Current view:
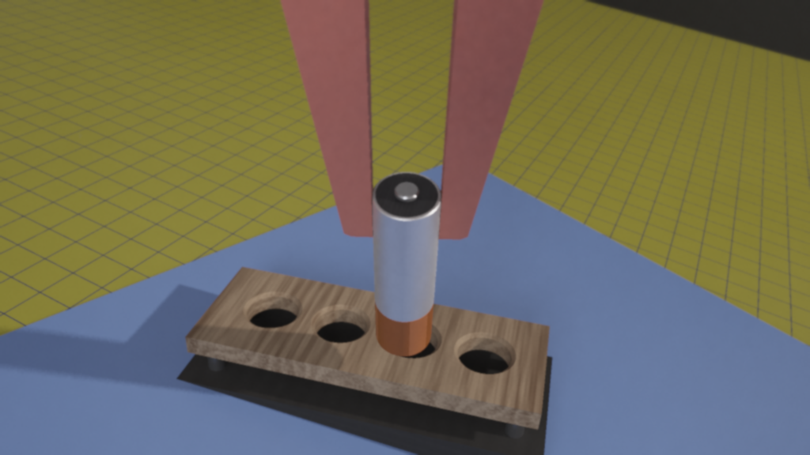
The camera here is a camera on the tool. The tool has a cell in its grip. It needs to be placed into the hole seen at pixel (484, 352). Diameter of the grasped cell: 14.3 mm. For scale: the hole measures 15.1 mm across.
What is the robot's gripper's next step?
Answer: Swing the cell's tail end 16° away from the camera, pivoting on its leading end. Move the cell 0.0221 m right and 0.0101 m away from the camera. Then push it straight in.
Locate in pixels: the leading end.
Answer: (403, 333)
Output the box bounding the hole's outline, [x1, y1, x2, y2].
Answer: [457, 334, 512, 371]
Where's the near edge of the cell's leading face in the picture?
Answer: (399, 356)
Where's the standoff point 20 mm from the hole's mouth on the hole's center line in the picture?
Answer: (493, 294)
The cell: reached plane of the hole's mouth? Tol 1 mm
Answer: no
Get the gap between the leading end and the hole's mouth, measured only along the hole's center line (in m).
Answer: 0.0118 m
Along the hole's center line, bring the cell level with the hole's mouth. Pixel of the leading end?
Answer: (401, 367)
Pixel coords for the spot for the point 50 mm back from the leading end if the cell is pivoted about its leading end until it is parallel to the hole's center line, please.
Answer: (415, 158)
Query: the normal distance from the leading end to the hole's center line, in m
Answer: 0.0243 m
